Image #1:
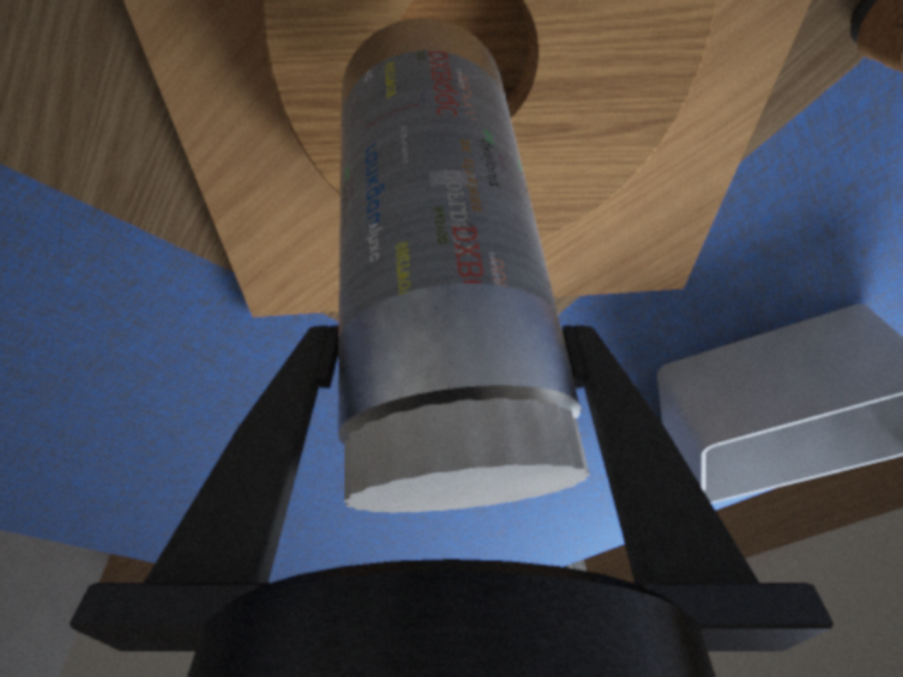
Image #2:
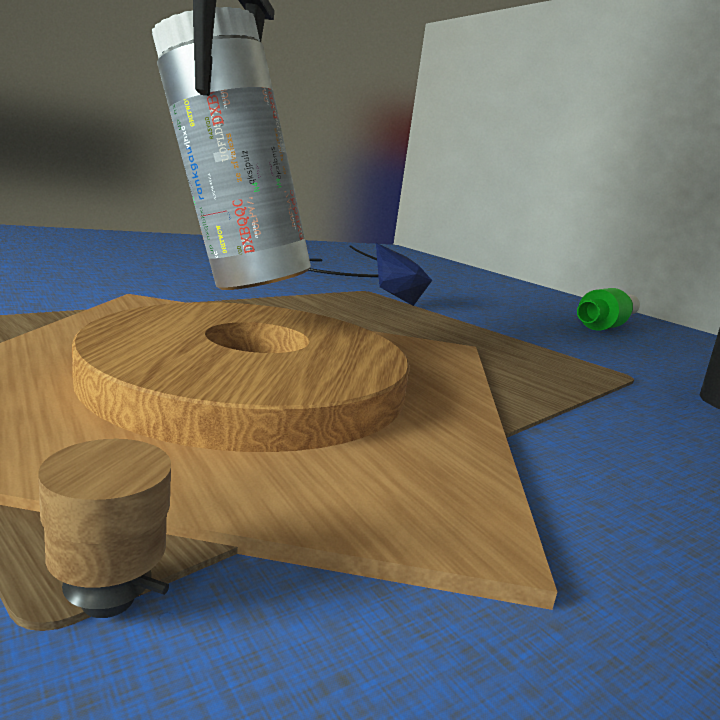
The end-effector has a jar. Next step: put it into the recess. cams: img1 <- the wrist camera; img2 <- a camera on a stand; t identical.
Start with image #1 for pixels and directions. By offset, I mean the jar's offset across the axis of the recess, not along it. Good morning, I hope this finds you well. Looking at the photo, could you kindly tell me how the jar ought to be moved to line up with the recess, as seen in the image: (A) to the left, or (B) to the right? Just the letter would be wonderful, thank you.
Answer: B

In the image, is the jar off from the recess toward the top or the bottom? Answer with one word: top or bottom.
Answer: bottom

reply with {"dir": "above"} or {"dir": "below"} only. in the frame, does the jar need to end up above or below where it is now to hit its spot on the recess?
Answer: {"dir": "above"}

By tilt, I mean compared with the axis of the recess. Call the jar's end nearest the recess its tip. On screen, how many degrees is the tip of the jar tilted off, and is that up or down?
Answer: 18.3°, up

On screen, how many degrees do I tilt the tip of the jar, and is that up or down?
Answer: 18.3°, down

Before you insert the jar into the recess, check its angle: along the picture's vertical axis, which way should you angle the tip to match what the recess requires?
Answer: Down
